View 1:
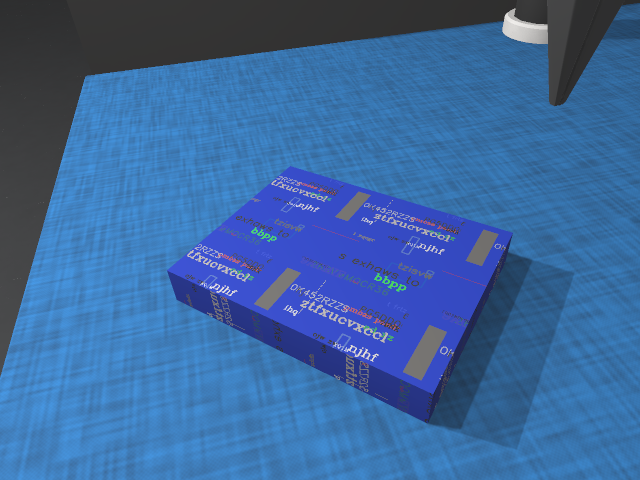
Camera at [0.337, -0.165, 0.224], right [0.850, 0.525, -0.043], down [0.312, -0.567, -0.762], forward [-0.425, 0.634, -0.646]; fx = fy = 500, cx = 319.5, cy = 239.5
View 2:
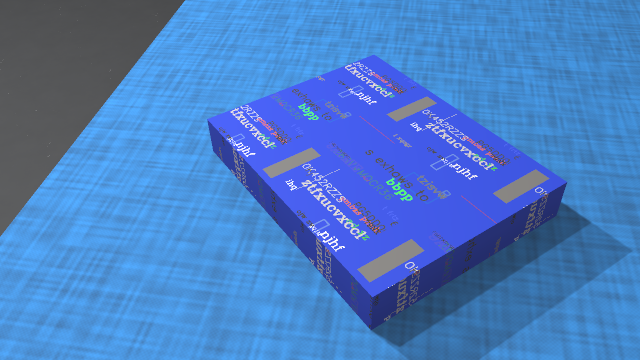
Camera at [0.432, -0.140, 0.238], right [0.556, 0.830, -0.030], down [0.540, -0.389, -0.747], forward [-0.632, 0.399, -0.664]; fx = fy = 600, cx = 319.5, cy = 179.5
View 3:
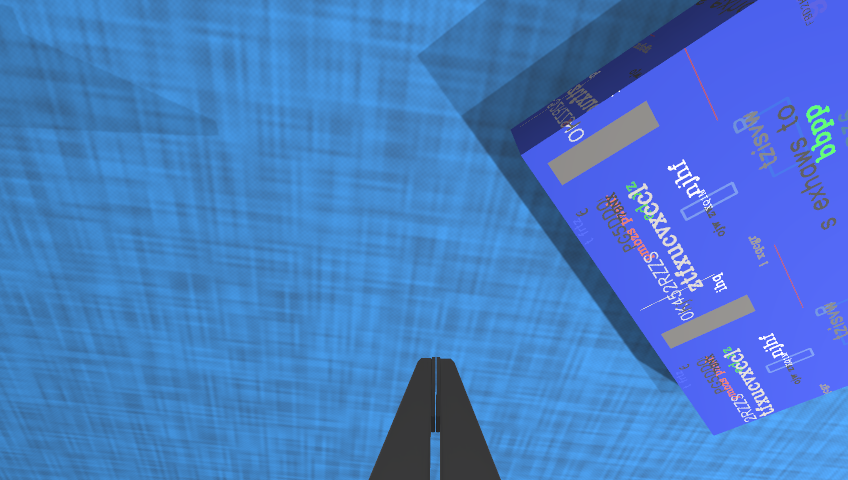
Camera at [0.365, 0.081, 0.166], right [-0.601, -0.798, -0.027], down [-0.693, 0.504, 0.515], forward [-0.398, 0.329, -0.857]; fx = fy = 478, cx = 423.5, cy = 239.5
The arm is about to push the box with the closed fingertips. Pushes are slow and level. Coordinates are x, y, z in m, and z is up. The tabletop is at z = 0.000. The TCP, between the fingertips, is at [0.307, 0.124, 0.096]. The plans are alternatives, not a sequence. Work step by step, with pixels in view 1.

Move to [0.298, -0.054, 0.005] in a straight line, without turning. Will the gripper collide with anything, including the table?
Path of the gripper's tip: [556, 103] to [395, 440]
Height above the table: 0.096 m to 0.005 m
After 0.155 m, a finger hits the box at [439, 356].
Answer: Yes.

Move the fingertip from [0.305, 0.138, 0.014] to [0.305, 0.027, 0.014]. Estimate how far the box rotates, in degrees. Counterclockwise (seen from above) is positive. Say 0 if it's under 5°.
Center of mass: [343, 266]
Path: [525, 207] to [472, 315]
Looking along the push, its line passes 0.081 m left of the center of mass.
Pushing on the left turns it clockwise.
Answer: -28
